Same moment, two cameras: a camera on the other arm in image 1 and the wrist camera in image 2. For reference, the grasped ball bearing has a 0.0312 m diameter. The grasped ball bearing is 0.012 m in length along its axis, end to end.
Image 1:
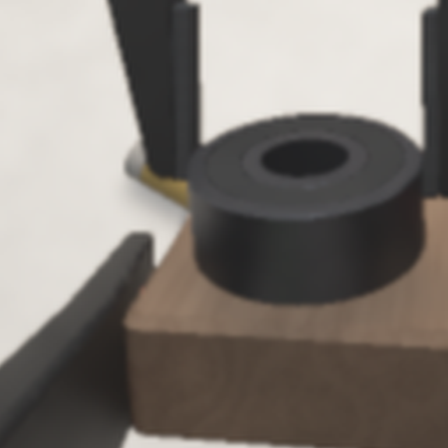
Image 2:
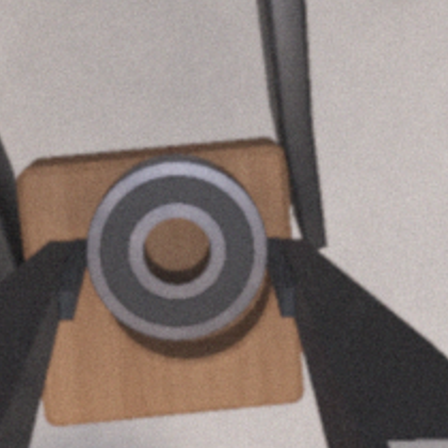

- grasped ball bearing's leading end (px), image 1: (309, 237)
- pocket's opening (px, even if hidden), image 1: (312, 230)
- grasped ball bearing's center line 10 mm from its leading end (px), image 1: (305, 168)
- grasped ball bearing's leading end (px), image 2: (177, 238)
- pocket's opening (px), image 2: (187, 279)
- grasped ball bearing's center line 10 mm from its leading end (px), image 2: (177, 249)
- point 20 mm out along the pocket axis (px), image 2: (188, 311)
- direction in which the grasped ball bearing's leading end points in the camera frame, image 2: [-0.04, -0.10, 0.99]
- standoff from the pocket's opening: 3.7 mm
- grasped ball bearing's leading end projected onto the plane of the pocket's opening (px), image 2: (177, 234)
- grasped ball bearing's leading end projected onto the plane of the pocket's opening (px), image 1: (310, 263)
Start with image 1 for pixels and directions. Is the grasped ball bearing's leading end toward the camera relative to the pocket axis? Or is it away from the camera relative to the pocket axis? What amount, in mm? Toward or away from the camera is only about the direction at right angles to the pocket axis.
toward, 8.9 mm
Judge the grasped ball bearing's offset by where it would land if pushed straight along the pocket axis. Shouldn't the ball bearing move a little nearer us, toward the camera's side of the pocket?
No
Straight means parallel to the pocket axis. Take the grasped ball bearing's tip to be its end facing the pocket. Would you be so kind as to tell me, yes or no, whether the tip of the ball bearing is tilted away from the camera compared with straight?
Yes
